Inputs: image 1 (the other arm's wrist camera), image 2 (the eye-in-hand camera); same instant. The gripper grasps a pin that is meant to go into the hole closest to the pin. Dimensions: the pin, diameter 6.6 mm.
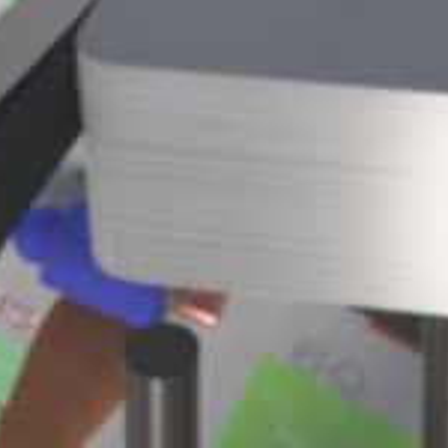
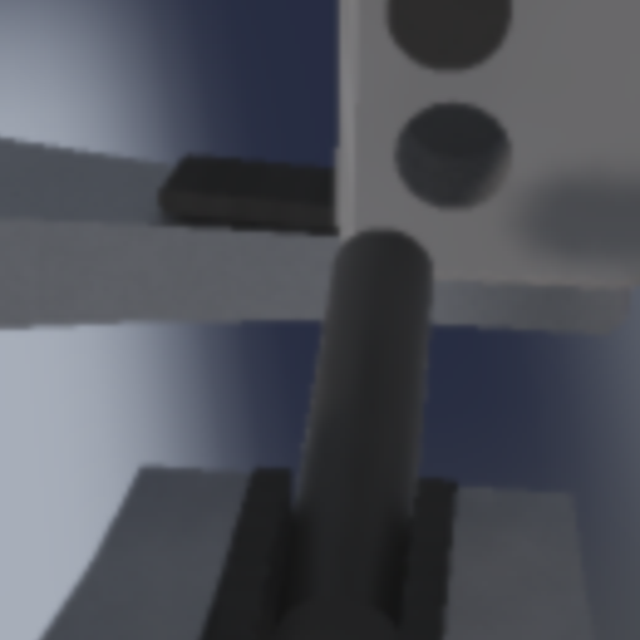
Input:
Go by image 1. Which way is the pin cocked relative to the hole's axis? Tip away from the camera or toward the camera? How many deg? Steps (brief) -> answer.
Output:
Tip at x=161, y=349
10 mm back along its center line: x=162, y=437
If it were straight, that would be at x=167, y=437
The difference has a component of 1.3 px away from the camera
At about 9.05 px/mm, that's 1.3 / 9.05 = 0.1 mm
Its rear end leans asin(0.1 / 10) = 1° that way, so its tip points toward the camera
So: toward, 1 deg

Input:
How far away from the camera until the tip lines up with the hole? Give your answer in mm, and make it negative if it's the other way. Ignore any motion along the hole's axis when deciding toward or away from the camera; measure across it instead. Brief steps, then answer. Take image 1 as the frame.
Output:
Image 1: tip at x=161, y=349, hole at x=220, y=233
Image 2: tip at x=383, y=273, hole at x=453, y=156
Let g be the gap along the axis, d the offset away from image 1's camera, and s the offset to the right in image 1
s ≈ -5.5 mm
In image 1 it looks 9.1 mm out along the axis: 0.77 g - 0.64 d - 0.02 s = 9.1
In image 2 it looks -4.0 mm across the axis (right is positive): 0.97 d + 0.26 s = -4.0
Solving: g = 9.5 mm, d = -2.6 mm
So: 2.6

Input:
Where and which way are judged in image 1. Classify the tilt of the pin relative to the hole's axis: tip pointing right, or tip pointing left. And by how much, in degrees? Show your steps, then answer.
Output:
Tip at x=161, y=349
10 mm back along its center line: x=162, y=437
If it were straight, that would be at x=167, y=437
The difference has a component of 4.8 px left
At about 11.49 px/mm, that's 4.8 / 11.49 = 0.4 mm
Its rear end leans asin(0.4 / 10) = 2° that way, so its tip points right
So: right, 2 deg

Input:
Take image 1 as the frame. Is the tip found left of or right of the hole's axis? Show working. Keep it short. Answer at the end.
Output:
Tip at x=161, y=349, hole at x=220, y=233
Gap along the axis ≈ 9.5 mm
Pushed straight in, it lands at x=156, y=261
Its miss has a component of 65.8 px left
Scale that way ≈ 11.94 px/mm
Offset = 65.8 / 11.94 = 5.5 mm
So: left

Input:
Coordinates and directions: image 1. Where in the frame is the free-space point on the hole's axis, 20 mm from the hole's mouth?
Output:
x=228, y=411

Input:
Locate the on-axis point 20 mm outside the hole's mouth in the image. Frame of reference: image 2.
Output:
x=443, y=284

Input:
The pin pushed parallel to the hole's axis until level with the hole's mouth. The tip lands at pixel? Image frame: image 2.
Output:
x=390, y=214
